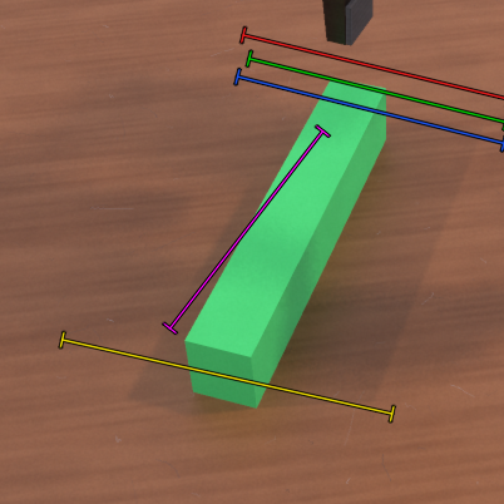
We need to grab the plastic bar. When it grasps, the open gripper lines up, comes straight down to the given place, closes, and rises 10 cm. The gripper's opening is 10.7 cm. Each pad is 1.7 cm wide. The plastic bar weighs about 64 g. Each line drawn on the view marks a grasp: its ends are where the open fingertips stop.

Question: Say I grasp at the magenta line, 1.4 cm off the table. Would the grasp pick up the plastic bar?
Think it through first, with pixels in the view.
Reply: Open fingertips: (170, 328) and (322, 131)
Way in: a finger hits the plastic bar at (315, 108).
Answer: No
